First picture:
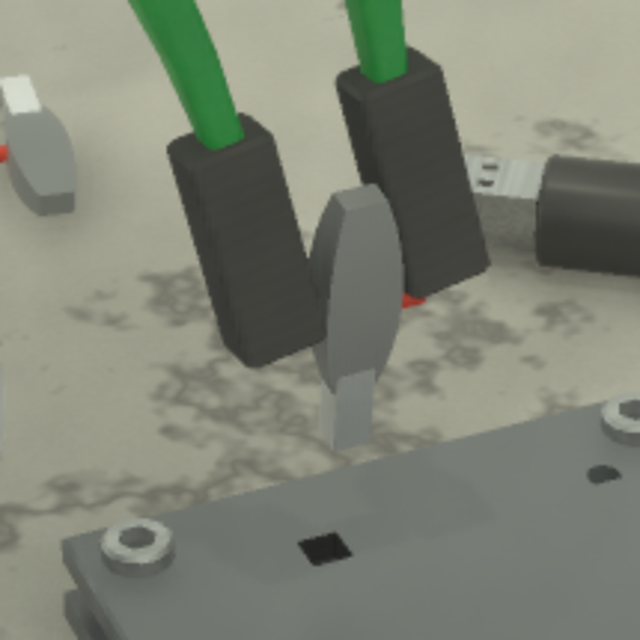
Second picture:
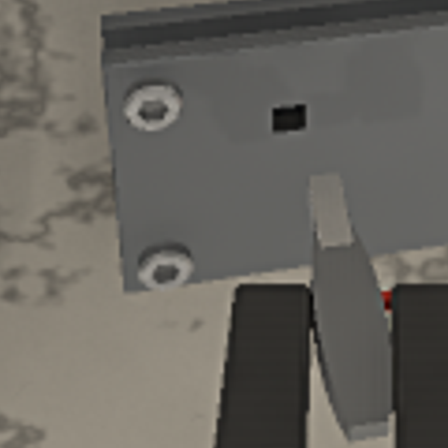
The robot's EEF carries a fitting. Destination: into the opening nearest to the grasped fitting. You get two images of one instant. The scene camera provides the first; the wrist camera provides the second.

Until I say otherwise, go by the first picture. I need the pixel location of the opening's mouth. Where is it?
[324, 549]

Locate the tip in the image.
[344, 435]

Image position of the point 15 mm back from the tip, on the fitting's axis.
[352, 309]

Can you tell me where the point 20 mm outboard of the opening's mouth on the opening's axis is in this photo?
[326, 370]

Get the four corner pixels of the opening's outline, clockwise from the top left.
[295, 542], [336, 531], [354, 556], [313, 567]

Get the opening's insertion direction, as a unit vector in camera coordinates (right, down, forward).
[-0.01, 0.86, 0.50]

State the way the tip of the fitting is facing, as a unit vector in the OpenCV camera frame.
[-0.05, 0.80, 0.60]

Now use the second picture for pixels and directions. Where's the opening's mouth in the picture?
[289, 118]

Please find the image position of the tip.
[323, 184]

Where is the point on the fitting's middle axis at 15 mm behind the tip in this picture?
[346, 307]

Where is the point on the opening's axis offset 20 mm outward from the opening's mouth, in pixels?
[316, 251]

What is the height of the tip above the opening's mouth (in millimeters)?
11.7

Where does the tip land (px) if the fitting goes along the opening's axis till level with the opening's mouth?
[306, 111]

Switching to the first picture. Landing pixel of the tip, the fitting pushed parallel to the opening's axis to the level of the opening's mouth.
[342, 538]

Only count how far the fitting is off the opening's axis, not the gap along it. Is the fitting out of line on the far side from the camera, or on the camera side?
On the far side from the camera, 1.7 mm.

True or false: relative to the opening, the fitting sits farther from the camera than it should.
True

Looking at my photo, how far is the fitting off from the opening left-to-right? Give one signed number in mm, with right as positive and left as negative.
+1.6 mm

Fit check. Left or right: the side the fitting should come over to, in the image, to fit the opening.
Left

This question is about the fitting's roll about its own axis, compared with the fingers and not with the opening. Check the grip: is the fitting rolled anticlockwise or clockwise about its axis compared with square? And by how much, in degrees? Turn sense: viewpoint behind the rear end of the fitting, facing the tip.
Can't tell exactly from this view: probably between 24° clockwise and 4° anticlockwise. I'd look again from closer, or from another side.

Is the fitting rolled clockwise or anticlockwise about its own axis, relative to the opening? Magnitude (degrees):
Unclear from this view: somewhere between 19° clockwise and 10° anticlockwise. I'd look again from closer, or from another side.

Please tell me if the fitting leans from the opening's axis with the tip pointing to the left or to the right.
Left

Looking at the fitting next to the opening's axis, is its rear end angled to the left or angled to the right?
Right

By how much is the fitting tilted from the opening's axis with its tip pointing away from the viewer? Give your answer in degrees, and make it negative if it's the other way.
+7

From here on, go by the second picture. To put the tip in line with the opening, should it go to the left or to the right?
Left
